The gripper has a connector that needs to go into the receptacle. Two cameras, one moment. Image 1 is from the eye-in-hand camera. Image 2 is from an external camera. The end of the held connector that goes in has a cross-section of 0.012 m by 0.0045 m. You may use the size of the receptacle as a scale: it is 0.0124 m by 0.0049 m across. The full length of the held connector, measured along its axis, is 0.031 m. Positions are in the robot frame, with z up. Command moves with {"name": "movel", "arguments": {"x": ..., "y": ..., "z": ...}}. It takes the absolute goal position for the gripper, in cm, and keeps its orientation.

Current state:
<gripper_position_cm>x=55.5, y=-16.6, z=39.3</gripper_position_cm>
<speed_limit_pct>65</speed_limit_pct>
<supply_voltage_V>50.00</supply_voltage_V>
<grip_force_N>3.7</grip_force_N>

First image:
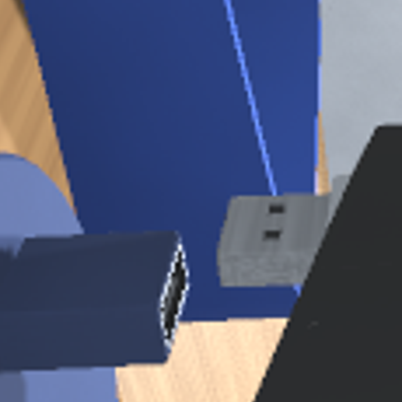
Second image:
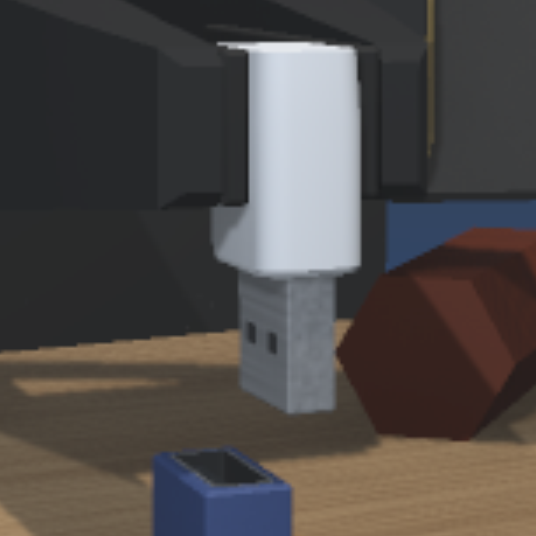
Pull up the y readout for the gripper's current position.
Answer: -16.6
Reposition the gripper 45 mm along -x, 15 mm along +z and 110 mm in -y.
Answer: {"name": "movel", "arguments": {"x": 51.0, "y": -27.6, "z": 40.8}}
